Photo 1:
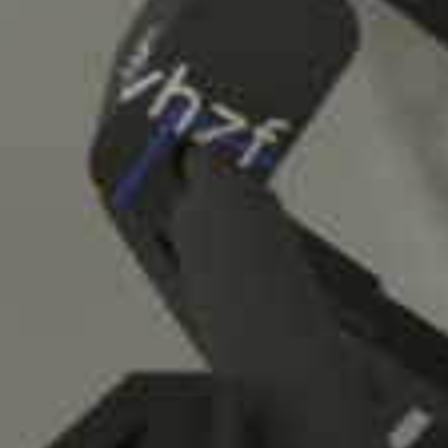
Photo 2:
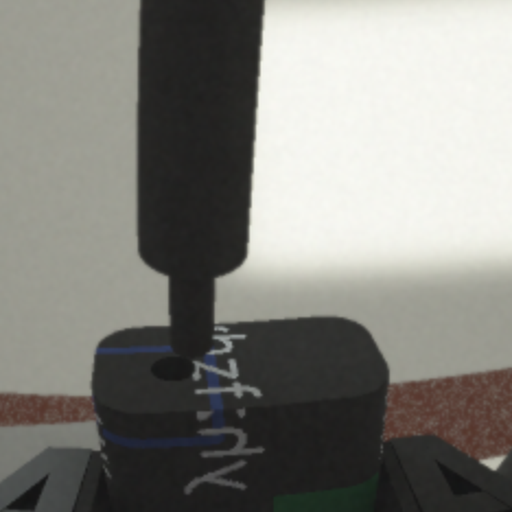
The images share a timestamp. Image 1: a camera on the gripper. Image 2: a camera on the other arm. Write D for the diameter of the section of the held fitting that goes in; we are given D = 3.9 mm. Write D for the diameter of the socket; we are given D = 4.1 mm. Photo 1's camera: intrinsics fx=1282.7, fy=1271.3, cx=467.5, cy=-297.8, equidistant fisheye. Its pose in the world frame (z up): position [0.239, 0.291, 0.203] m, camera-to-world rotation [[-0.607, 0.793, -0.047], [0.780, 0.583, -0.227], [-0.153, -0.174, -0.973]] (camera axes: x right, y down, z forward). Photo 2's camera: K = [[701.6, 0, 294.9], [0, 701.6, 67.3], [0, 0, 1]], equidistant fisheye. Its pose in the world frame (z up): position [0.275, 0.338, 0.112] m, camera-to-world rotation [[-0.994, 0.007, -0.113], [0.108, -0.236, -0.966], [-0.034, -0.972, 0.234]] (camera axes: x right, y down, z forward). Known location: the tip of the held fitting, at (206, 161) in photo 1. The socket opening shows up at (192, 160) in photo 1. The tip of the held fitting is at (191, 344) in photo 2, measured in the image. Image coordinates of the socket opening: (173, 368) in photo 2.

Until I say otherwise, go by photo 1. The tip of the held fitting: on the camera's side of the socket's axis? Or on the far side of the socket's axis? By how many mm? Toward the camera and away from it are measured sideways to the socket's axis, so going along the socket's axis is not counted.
1.3 mm to the camera's side
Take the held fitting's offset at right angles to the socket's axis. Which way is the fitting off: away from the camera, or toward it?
toward
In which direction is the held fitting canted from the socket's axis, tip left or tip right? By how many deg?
10.0° left
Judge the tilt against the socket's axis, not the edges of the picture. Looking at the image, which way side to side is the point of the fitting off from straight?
Left
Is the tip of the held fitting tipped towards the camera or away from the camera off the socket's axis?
Towards
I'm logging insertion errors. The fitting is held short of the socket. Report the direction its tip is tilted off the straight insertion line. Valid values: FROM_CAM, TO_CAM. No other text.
TO_CAM
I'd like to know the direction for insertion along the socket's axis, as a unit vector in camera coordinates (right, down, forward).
[-0.17, -0.07, 0.98]
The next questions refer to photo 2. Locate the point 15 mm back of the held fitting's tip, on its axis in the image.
(194, 201)
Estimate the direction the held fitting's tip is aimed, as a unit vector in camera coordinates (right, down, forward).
[-0.09, 0.94, 0.33]
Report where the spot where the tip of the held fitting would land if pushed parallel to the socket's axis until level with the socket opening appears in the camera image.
(193, 370)
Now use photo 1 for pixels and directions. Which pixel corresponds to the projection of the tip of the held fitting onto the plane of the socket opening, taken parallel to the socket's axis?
(207, 147)
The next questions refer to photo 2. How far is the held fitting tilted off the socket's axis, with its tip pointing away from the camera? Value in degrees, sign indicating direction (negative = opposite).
9.9
